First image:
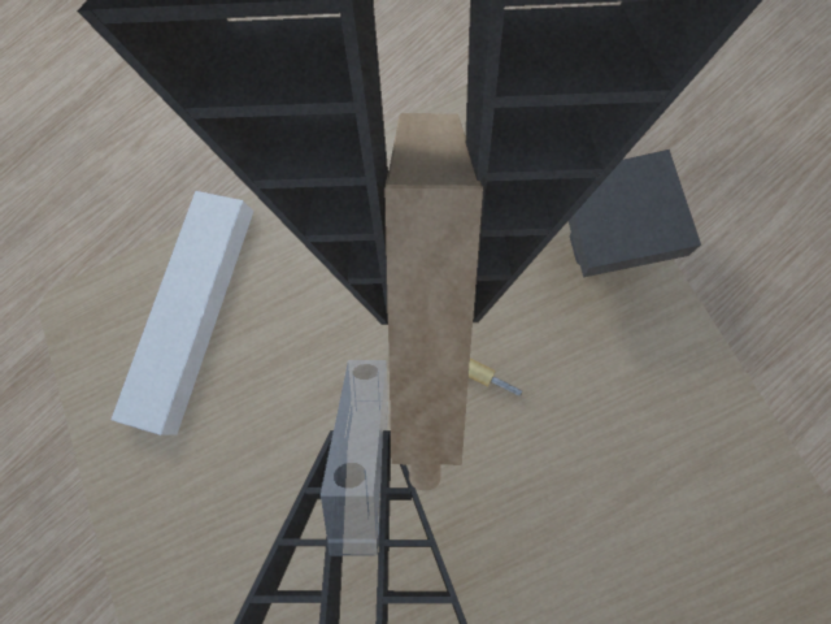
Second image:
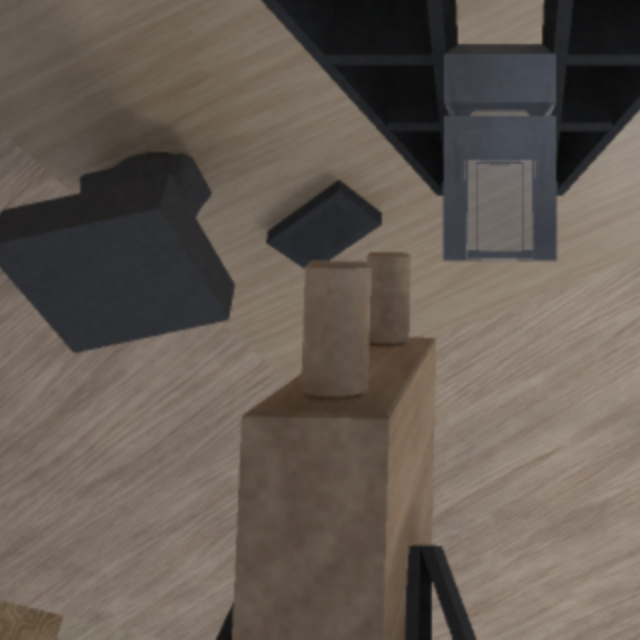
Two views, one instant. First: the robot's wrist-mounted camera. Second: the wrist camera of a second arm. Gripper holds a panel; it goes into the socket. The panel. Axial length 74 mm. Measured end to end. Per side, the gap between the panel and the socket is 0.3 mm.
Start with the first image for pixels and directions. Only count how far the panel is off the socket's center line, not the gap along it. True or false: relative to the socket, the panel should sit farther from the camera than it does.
True
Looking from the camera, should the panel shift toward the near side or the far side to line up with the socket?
Far side
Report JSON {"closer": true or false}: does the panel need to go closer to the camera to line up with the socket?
{"closer": false}
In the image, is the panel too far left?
No
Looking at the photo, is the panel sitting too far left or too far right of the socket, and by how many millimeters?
Too far right, 17.9 mm
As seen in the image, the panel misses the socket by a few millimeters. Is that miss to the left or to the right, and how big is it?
To the right, 17.9 mm
